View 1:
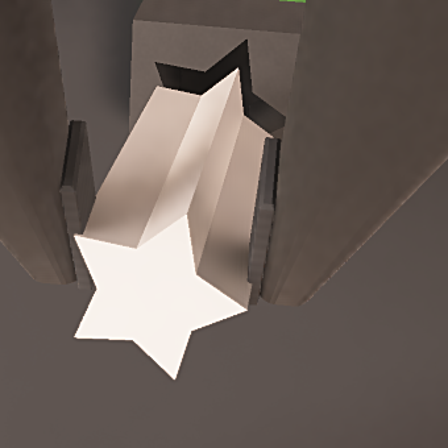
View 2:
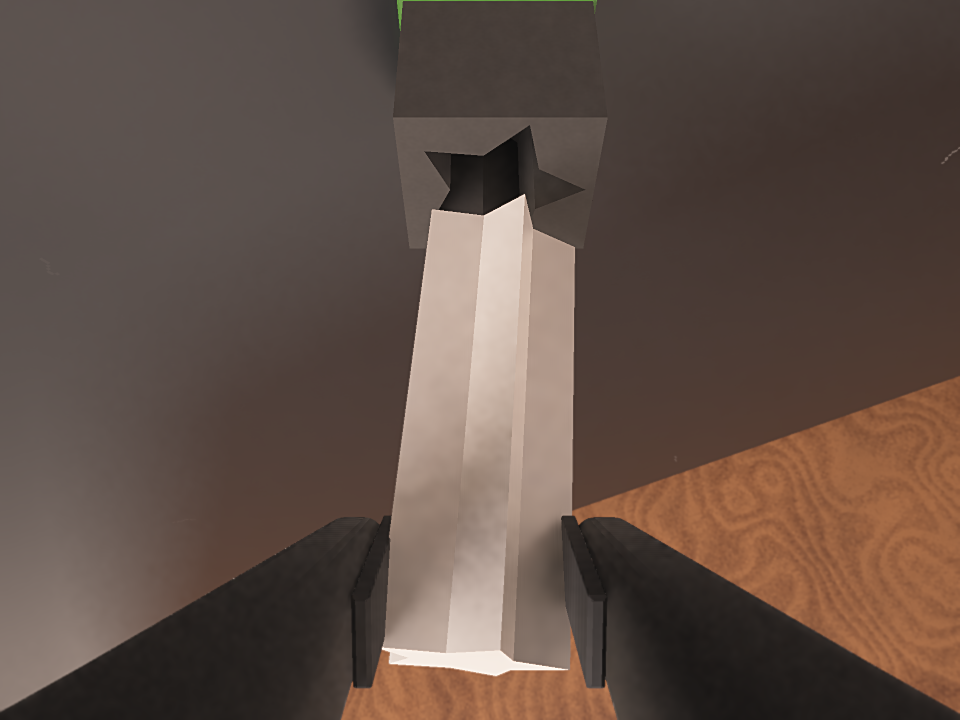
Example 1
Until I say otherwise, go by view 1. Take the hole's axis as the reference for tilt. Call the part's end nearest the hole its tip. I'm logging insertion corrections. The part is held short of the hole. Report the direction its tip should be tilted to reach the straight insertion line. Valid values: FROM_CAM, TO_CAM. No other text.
FROM_CAM

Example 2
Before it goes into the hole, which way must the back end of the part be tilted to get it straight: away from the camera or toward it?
The back end must be tilted 2° toward the camera.

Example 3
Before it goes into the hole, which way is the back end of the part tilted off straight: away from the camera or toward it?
The back end is tilted 2° away from the camera.

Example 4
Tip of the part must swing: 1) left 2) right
1

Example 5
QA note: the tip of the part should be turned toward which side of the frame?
Left

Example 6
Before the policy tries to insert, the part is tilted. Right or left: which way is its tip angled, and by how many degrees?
Right, 4 degrees
